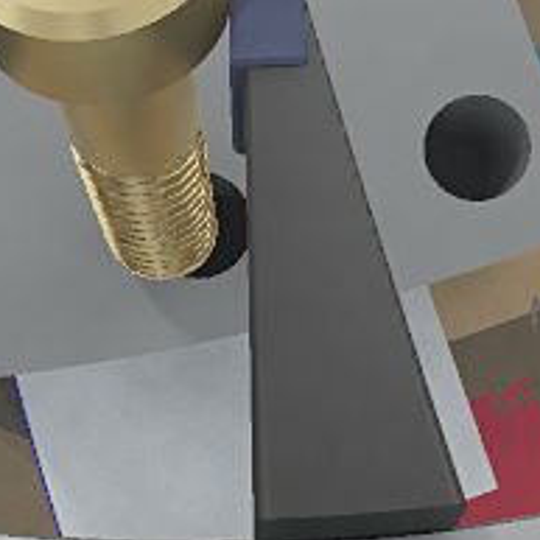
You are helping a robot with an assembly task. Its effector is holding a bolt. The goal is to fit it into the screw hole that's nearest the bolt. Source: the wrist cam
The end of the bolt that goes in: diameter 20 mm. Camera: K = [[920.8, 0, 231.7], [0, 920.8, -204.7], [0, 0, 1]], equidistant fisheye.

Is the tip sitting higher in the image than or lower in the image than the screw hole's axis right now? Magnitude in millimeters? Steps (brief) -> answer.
Tip at (163, 233), screw hole at (196, 224)
Gap along the axis ≈ 3.8 mm
Pushed straight in, it lands at (166, 234)
Its miss has a component of 9.9 px toward the bottom of the picture
Scale that way ≈ 5.27 px/mm
Offset = 9.9 / 5.27 = 1.9 mm
Answer: lower, 1.9 mm
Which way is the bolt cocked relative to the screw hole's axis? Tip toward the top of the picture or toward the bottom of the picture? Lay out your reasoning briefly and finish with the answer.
Tip at (163, 233)
50 mm back along its center line: (124, 83)
If it were straight, that would be at (104, 209)
The difference has a component of 130.0 px toward the top of the picture
At about 7.34 px/mm, that's 130.0 / 7.34 = 17.7 mm
Its back end leans asin(17.7 / 50) = 21° that way, so its tip points toward the bottom of the picture
Answer: down
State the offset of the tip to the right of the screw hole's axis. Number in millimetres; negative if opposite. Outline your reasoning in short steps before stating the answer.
Tip at (163, 233), screw hole at (196, 224)
Gap along the axis ≈ 3.8 mm
Pushed straight in, it lands at (166, 234)
Its miss has a component of 29.9 px to the left
Scale that way ≈ 5.44 px/mm
Offset = 29.9 / 5.44 = 5.5 mm
Answer: -5.5
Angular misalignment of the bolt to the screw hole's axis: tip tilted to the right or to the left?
left
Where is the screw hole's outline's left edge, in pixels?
(140, 223)
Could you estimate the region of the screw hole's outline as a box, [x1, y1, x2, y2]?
[141, 171, 252, 278]
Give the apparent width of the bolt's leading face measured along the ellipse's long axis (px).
101 px
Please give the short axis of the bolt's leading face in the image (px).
88 px
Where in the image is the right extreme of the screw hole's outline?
(252, 224)
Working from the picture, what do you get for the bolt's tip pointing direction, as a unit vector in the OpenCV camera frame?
[0.05, 0.78, 0.62]
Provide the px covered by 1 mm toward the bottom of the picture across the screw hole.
5.3
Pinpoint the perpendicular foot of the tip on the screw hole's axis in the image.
(193, 223)
